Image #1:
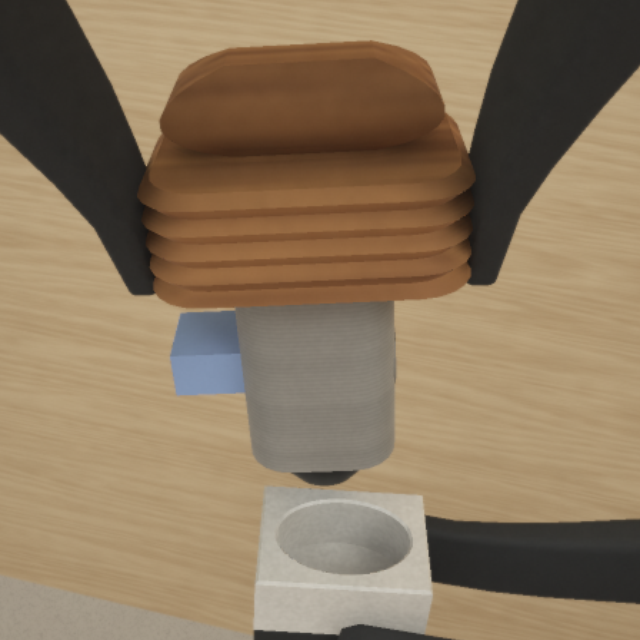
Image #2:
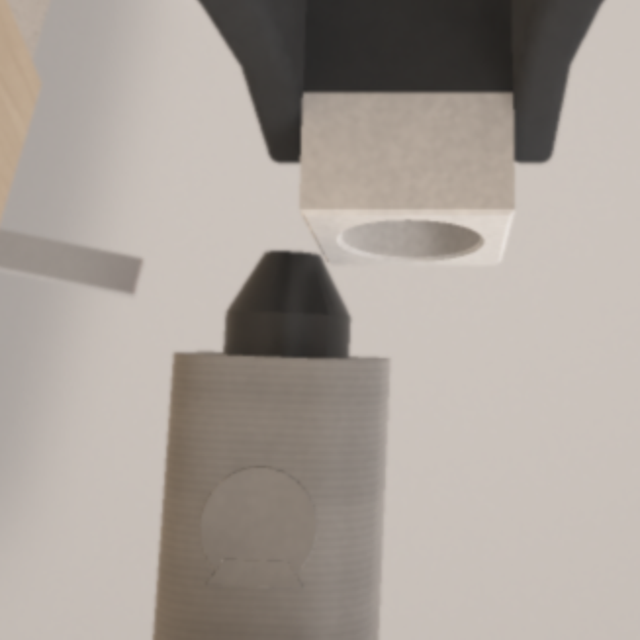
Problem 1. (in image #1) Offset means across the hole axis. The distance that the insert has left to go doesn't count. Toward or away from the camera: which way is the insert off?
Away from the camera
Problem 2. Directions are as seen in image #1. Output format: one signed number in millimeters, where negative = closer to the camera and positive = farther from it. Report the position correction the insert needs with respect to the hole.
-10.5
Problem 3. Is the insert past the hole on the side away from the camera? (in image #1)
Yes
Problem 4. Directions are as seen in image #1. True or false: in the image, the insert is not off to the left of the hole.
False
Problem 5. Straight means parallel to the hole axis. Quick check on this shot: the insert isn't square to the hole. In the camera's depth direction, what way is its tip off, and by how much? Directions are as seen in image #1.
Toward the camera, 2°
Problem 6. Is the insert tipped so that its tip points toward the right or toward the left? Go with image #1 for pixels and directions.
Its tip points toward the right.
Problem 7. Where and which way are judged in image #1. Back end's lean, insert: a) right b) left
b
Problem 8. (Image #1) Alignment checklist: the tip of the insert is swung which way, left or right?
right
